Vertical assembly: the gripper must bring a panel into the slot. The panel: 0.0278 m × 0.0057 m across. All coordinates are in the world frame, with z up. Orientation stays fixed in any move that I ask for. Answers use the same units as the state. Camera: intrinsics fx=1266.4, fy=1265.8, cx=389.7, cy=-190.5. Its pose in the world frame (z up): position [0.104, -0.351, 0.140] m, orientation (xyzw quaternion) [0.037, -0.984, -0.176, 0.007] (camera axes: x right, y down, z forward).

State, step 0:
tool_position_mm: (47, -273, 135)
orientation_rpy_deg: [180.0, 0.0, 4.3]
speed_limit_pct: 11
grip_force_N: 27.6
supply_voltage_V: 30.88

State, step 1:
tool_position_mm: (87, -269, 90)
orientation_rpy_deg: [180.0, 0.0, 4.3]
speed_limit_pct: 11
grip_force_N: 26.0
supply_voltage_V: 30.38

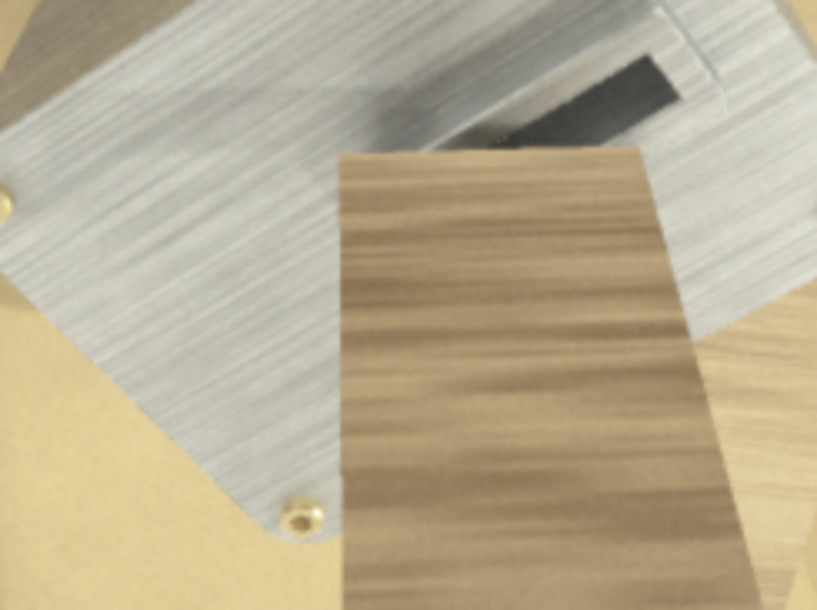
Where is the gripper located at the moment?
(87, -269, 90)

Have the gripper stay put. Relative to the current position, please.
(0, 0, 0)
